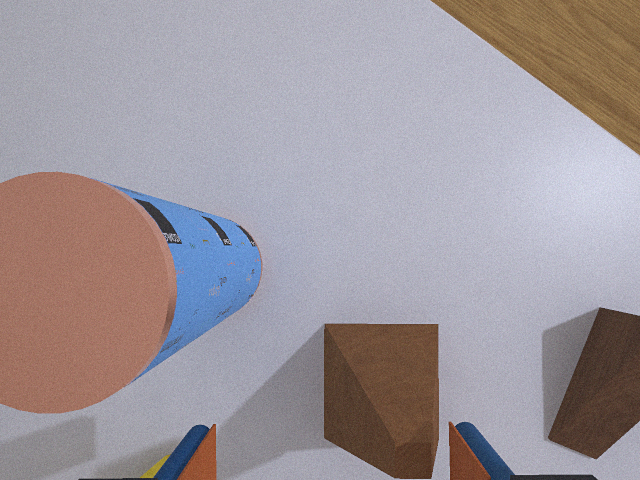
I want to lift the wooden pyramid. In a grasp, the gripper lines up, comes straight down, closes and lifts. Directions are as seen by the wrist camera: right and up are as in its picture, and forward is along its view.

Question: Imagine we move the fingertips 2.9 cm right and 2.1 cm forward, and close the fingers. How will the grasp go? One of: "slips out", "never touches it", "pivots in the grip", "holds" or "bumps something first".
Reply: holds
